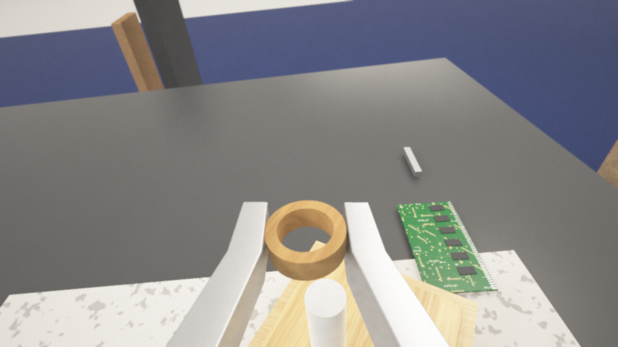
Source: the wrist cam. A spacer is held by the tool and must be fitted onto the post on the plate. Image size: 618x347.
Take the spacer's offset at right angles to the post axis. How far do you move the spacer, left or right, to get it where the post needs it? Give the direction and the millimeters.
5.5 mm right

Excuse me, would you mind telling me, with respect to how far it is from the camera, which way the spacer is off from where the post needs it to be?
Too near the camera

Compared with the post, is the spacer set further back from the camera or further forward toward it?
Further forward
